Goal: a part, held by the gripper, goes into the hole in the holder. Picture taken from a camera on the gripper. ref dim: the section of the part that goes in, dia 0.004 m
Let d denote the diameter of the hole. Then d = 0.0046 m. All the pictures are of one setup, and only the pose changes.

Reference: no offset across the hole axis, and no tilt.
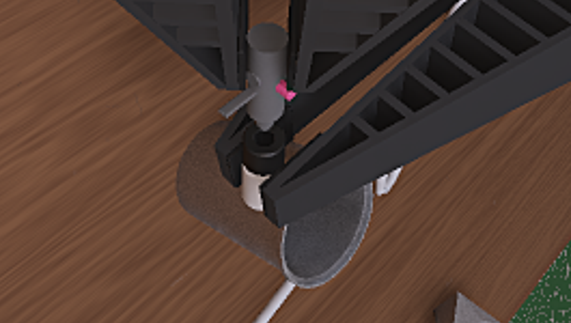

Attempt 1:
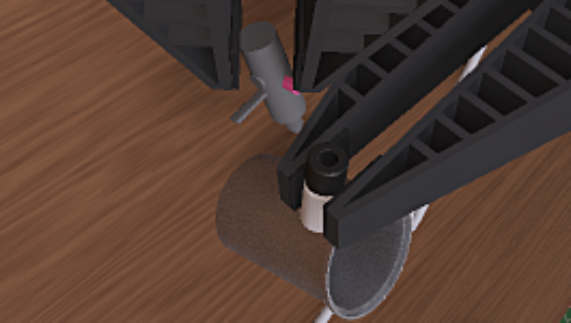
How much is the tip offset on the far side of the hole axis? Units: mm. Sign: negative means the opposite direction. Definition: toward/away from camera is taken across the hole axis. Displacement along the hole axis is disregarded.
-0.8

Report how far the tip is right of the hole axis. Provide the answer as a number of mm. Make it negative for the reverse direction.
-7.6

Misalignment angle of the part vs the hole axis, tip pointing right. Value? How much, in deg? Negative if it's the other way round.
19

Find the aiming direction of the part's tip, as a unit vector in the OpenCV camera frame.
[0.21, 0.63, 0.74]

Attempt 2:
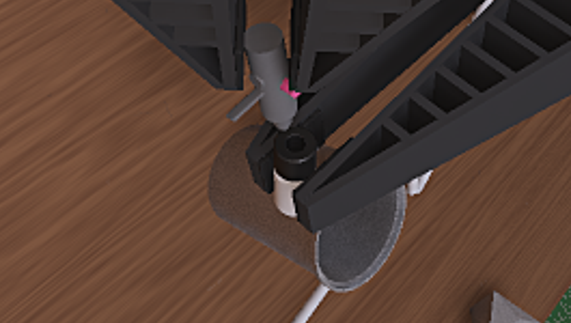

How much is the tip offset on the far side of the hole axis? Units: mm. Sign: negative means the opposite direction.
2.4

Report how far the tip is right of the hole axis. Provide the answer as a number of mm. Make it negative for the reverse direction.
-2.5

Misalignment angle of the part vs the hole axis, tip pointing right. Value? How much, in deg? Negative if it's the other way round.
8

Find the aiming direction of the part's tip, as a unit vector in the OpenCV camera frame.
[0.07, 0.60, 0.79]

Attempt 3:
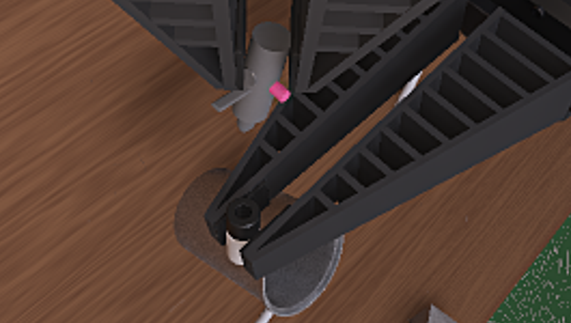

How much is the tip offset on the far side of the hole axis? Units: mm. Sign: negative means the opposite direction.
-10.2

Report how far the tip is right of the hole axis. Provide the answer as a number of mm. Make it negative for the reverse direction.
0.0

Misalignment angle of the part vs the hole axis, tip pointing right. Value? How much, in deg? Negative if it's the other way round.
-11

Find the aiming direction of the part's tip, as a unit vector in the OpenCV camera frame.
[-0.29, 0.62, 0.72]

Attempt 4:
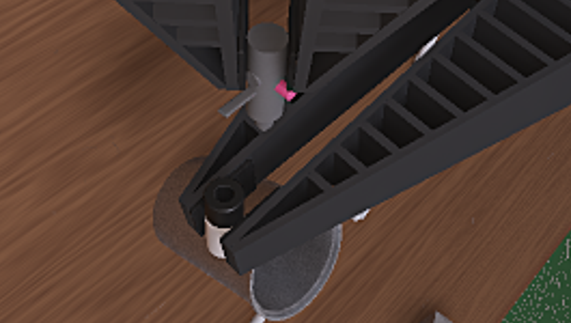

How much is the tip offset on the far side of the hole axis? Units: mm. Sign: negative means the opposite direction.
2.7

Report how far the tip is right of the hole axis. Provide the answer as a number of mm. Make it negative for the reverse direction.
8.9

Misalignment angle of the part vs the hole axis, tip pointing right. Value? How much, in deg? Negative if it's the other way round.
0

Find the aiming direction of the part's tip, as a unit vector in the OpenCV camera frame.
[-0.12, 0.61, 0.78]
